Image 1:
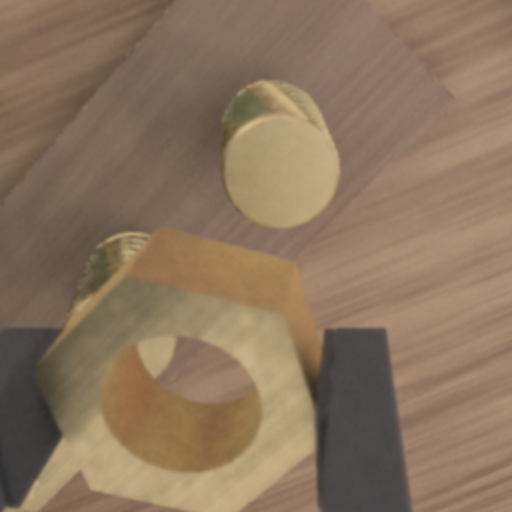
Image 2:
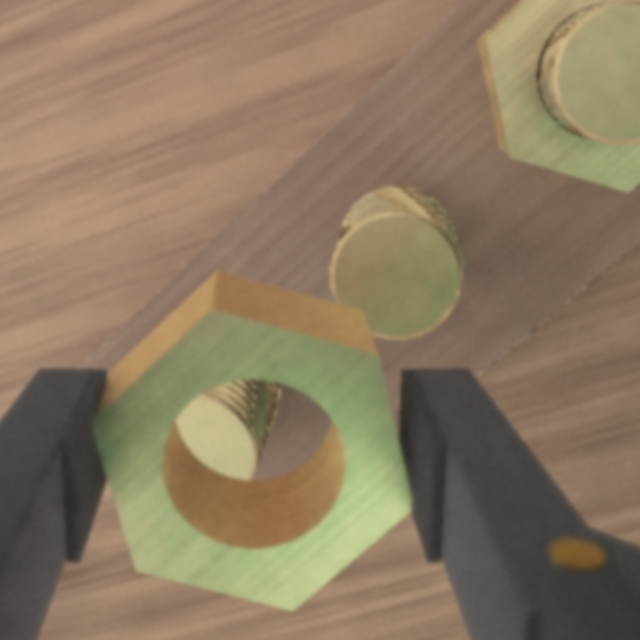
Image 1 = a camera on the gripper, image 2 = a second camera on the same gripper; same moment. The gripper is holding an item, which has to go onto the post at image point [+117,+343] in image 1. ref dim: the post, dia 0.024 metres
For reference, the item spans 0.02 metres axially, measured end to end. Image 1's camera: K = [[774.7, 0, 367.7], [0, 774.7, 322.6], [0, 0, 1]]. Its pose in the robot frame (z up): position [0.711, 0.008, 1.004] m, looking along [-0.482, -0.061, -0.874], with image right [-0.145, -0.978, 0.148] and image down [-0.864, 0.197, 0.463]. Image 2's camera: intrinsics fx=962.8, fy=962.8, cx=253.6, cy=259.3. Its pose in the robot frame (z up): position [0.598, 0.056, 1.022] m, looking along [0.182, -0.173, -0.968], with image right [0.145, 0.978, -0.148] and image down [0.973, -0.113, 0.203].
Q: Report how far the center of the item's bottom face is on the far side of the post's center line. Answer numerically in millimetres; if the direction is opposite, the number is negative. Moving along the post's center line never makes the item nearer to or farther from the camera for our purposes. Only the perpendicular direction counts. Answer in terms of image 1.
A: -19.6
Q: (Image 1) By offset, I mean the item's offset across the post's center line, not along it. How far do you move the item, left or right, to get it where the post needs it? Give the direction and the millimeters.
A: 16.1 mm left
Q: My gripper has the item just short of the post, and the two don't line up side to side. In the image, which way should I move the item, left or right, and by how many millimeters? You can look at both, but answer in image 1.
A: Left, 16.1 mm
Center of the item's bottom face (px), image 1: [206, 343]
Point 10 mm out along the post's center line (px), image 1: [111, 368]
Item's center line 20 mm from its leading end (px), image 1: [181, 405]
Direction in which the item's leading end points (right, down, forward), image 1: [0.00, -0.44, 0.90]
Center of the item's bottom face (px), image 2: [253, 407]
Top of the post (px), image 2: [395, 277]
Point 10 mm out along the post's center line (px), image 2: [395, 290]
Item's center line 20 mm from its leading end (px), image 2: [253, 464]
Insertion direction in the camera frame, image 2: [0.15, -0.20, 0.97]
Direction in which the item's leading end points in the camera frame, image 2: [0.00, -0.23, 0.97]
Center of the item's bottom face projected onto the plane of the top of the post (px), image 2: [277, 350]
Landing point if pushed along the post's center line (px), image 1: [211, 275]
